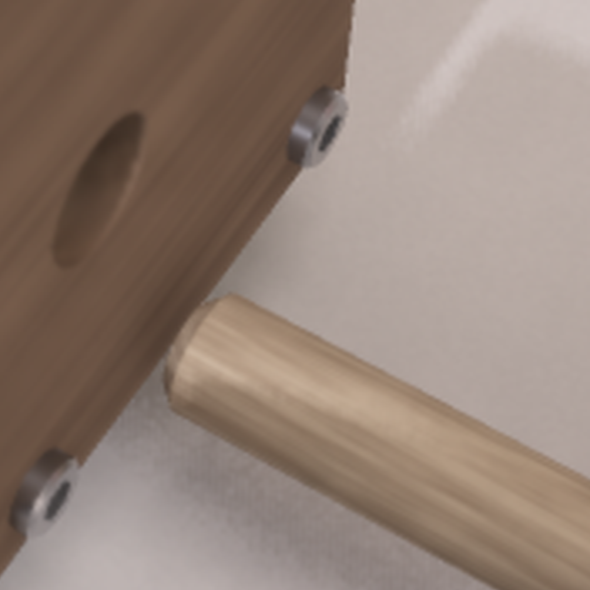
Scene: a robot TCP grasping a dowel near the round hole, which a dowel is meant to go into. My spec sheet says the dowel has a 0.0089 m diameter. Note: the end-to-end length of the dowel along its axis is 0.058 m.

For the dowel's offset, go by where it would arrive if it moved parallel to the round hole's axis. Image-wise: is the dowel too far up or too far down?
Too far down
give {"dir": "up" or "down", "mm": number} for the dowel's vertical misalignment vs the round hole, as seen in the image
{"dir": "down", "mm": 5.8}
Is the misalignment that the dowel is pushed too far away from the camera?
Yes
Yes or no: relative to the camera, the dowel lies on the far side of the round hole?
Yes
